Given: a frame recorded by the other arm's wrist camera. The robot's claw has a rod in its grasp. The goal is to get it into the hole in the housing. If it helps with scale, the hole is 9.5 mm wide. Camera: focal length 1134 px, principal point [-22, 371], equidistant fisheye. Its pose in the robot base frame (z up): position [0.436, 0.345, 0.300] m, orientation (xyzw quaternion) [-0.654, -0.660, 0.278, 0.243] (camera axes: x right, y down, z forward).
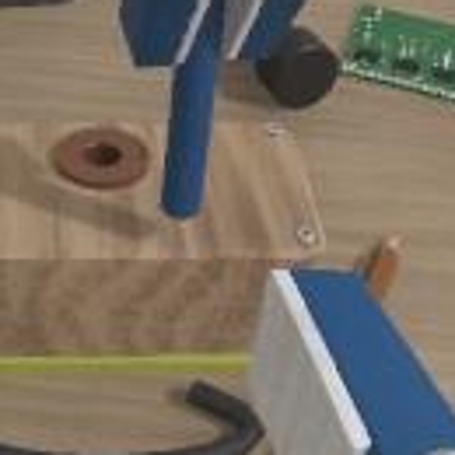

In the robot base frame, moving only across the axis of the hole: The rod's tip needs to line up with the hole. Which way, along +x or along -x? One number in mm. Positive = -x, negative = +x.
30.0

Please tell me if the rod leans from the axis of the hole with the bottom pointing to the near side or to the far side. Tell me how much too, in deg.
Near side, 4°

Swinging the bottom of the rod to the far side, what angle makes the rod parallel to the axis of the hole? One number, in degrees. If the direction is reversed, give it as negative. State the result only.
4

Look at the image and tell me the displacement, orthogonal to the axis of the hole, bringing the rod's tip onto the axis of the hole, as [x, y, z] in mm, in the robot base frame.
[-30.0, -15.3, 0.0]

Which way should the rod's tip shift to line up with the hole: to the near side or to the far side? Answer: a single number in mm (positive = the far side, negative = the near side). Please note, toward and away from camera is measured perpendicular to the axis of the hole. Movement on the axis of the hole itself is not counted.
28.0

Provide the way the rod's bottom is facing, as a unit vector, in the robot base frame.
[0.06, -0.03, -1.00]

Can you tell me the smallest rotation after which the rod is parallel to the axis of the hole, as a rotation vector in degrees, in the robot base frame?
[2, 4, 0]

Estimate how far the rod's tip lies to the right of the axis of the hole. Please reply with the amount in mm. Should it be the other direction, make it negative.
18.7
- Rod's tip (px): [179, 211]
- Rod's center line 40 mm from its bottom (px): [198, 49]
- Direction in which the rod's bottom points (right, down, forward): [0.01, 0.73, 0.68]
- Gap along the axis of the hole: 6.1 mm
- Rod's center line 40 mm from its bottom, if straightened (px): [193, 55]
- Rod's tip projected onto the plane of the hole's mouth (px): [177, 232]
